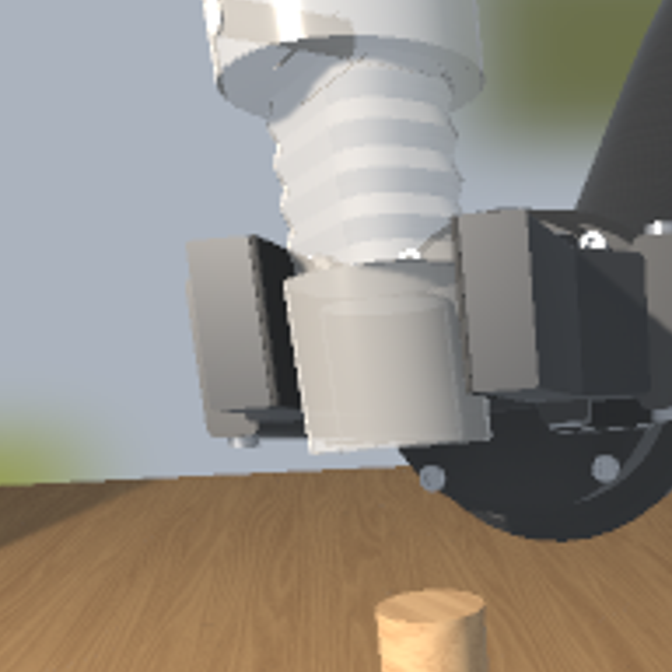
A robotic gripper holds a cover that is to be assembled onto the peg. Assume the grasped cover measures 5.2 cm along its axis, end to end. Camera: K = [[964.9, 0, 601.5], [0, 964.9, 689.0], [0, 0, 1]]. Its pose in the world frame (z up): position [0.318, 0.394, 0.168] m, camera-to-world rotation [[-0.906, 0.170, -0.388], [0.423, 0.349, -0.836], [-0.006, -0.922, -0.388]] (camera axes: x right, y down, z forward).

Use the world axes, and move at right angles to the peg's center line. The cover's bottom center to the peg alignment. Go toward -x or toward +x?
-x

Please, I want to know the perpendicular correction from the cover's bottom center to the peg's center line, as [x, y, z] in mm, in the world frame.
[-2.0, 0.0, 0.0]

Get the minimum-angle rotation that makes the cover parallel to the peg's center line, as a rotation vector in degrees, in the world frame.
[-9, -1, 0]

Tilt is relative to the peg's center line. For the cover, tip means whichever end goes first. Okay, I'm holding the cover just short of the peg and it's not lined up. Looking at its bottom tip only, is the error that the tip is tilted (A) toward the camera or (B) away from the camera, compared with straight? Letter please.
A

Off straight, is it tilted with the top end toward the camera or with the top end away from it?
Top away

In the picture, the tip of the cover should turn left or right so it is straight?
left

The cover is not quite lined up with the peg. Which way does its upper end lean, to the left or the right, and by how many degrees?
To the left, 3°

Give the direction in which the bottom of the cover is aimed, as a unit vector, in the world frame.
[-0.01, 0.16, -0.99]
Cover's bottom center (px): (402, 447)
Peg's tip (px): (430, 605)
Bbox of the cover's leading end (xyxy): [310, 439, 491, 455]
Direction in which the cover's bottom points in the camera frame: [0.08, 0.96, 0.26]
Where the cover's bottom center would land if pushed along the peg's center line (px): (416, 607)
